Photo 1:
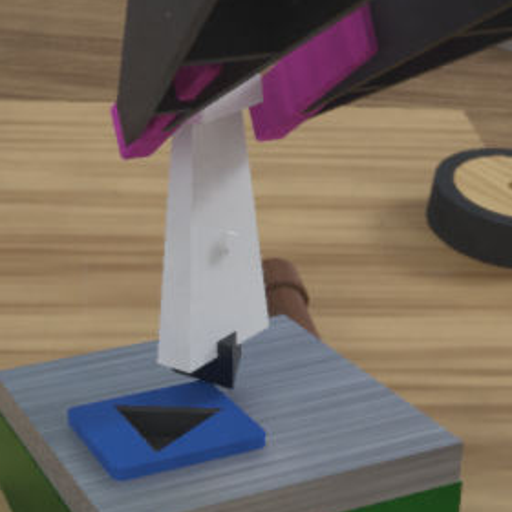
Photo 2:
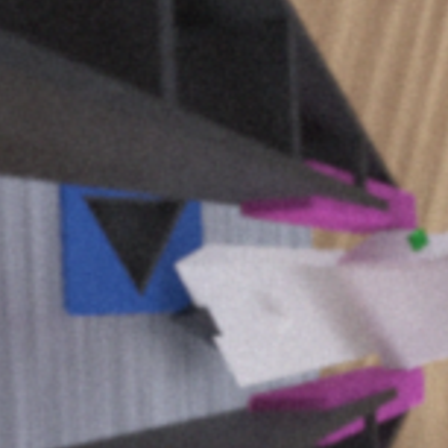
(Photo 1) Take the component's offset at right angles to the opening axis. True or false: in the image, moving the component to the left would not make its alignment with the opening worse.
True
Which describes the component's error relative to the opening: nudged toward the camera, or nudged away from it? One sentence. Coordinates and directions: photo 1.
It's nudged away from the camera.
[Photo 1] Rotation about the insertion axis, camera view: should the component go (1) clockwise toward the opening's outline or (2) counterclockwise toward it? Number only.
1
